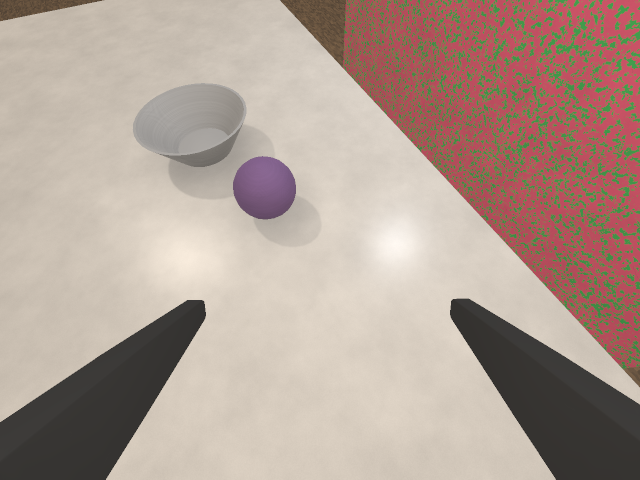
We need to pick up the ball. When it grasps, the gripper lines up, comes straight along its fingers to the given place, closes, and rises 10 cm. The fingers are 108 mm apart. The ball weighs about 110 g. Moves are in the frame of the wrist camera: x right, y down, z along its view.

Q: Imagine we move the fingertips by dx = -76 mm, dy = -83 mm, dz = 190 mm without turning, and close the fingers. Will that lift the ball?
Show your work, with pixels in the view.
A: Open fingertips: (205, 191) and (302, 190)
Their height above the table: 42 mm
Way in: clear.
The fingers overlap it by 23 mm from their tips.
Width at the pads: 64 mm
Once gripped, the pads press on it about 20° from head-on.
Weight: about 110 g
Center of mass: (265, 188)
The pads can hold that.
Answer: Yes.

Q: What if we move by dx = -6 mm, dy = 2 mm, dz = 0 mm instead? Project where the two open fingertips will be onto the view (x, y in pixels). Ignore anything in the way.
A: (192, 313) and (437, 312)

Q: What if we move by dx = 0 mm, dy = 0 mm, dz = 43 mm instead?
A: (234, 291) and (417, 290)
